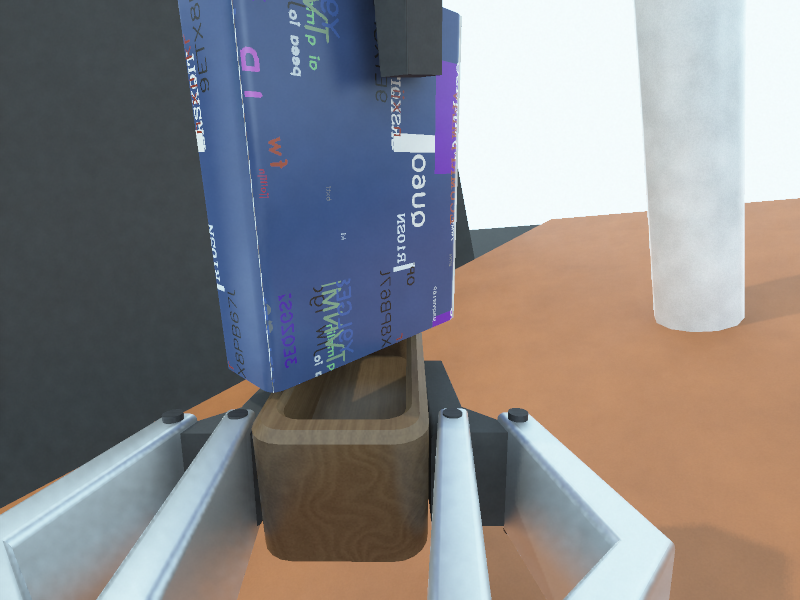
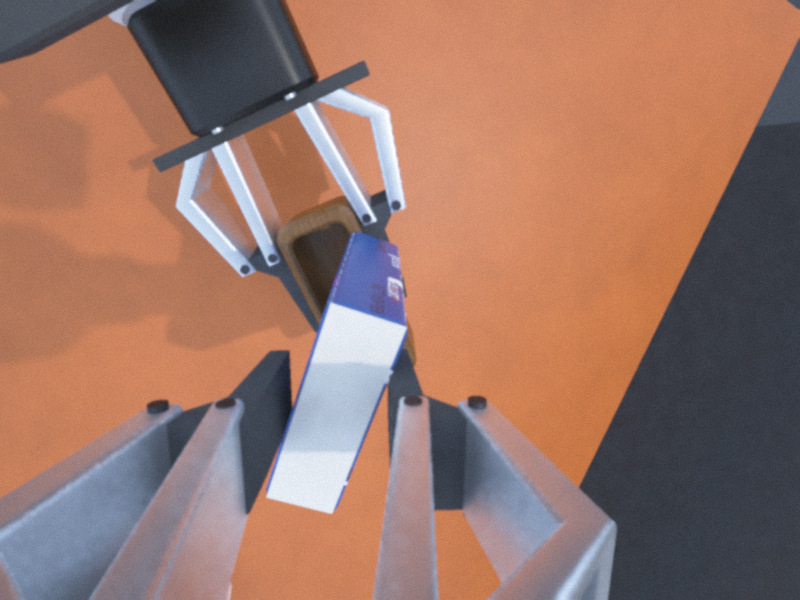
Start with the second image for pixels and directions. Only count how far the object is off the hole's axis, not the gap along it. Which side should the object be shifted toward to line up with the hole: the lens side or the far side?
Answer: the lens side

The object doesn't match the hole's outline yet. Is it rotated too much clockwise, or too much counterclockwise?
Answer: It's rotated too much clockwise.

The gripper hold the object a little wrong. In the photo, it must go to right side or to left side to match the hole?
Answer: Left side

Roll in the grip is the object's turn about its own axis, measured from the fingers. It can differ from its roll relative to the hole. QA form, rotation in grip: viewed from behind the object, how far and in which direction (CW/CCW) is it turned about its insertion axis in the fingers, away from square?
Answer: 19° CW

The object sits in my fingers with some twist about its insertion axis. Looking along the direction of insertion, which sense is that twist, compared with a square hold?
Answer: Clockwise
